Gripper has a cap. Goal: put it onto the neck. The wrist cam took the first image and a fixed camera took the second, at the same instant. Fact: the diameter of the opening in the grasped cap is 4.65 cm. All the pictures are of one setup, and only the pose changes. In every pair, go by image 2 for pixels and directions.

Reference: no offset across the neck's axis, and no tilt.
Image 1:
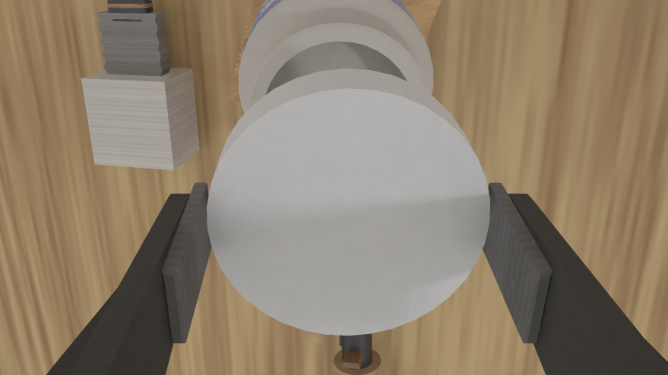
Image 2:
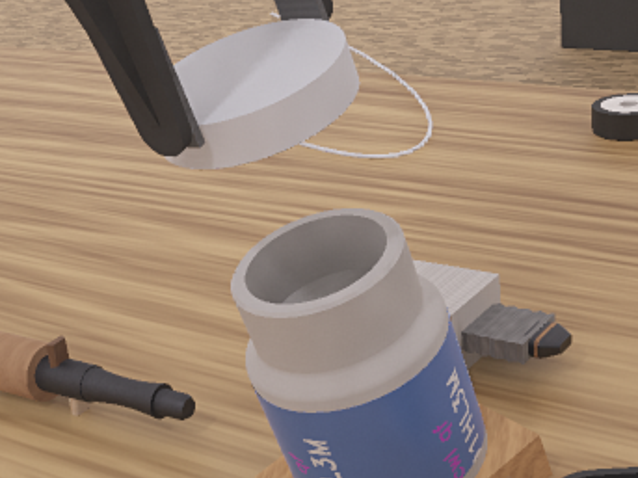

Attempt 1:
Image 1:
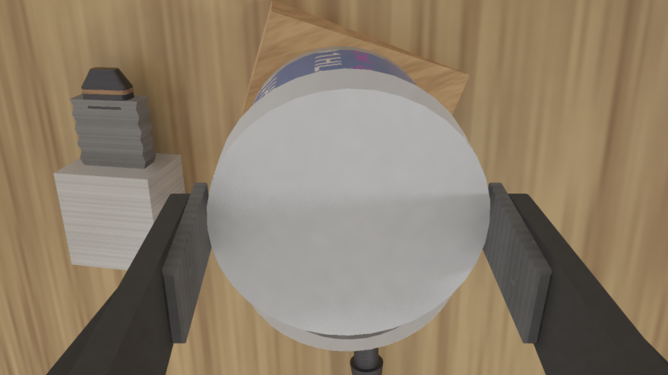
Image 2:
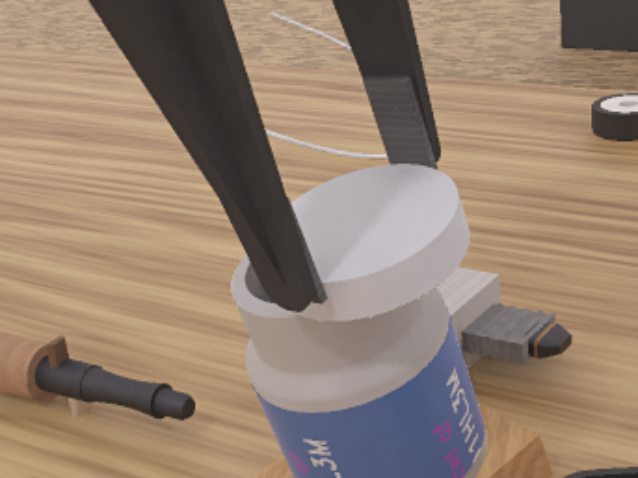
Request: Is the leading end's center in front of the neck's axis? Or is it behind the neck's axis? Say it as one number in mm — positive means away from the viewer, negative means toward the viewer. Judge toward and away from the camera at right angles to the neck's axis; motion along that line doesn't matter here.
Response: -11
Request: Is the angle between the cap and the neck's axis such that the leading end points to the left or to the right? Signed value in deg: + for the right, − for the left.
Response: 0.0
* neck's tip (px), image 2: x=315, y=257
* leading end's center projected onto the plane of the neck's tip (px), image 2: x=372, y=261
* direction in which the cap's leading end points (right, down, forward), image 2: [0.31, 0.79, 0.52]
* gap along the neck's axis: 1 mm

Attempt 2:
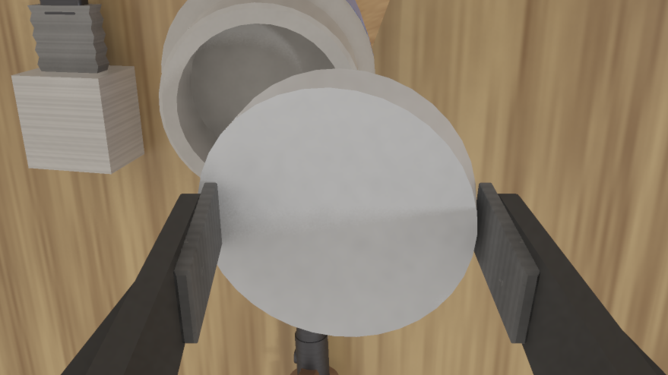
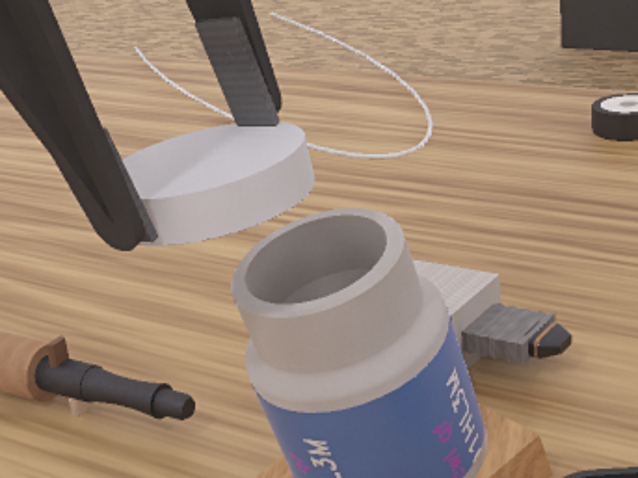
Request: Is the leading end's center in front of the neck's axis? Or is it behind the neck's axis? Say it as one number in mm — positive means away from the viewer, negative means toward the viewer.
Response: -6
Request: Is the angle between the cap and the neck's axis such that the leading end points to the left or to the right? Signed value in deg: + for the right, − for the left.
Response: -7.5
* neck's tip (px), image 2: x=315, y=257
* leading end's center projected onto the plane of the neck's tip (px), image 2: x=253, y=296
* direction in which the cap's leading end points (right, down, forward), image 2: [0.22, 0.90, 0.39]
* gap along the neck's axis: 28 mm

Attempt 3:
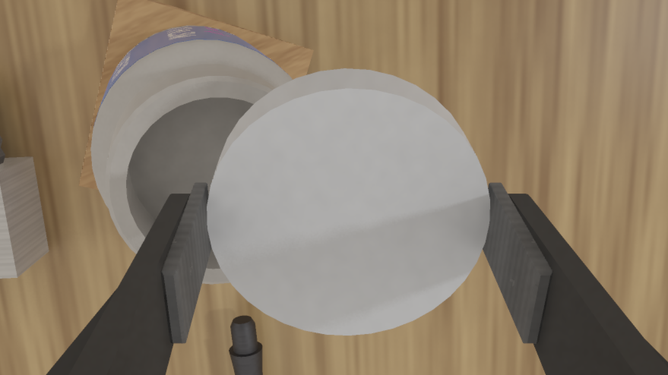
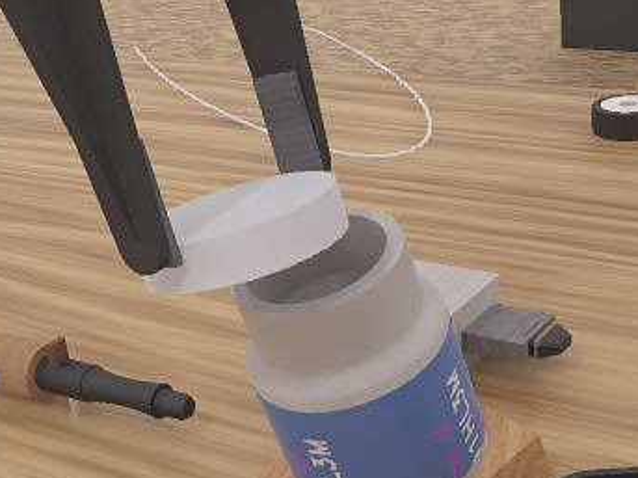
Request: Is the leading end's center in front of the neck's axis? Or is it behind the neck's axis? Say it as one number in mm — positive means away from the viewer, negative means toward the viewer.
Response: -17
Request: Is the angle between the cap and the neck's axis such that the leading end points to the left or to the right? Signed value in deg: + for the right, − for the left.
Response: -4.6
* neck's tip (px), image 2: x=315, y=257
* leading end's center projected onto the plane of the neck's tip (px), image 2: x=272, y=312
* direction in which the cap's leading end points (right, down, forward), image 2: [0.28, 0.92, 0.28]
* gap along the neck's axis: 18 mm

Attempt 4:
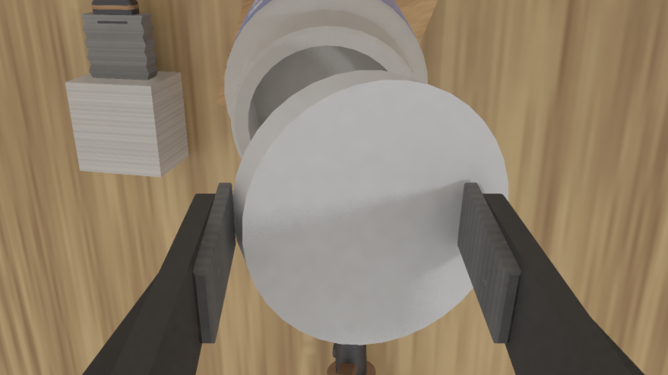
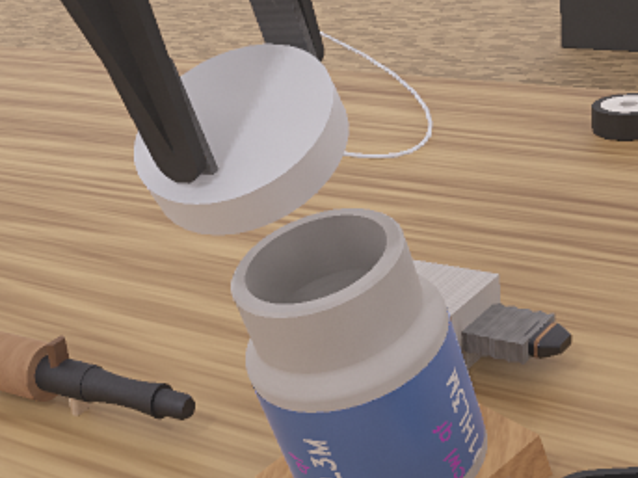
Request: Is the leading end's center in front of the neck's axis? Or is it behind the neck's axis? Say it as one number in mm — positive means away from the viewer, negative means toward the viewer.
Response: -3
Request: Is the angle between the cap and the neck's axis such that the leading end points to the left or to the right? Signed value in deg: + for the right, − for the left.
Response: 5.7
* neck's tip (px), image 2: x=315, y=257
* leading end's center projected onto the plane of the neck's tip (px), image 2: x=296, y=270
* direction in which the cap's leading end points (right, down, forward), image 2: [0.34, 0.59, 0.74]
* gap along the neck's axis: 34 mm
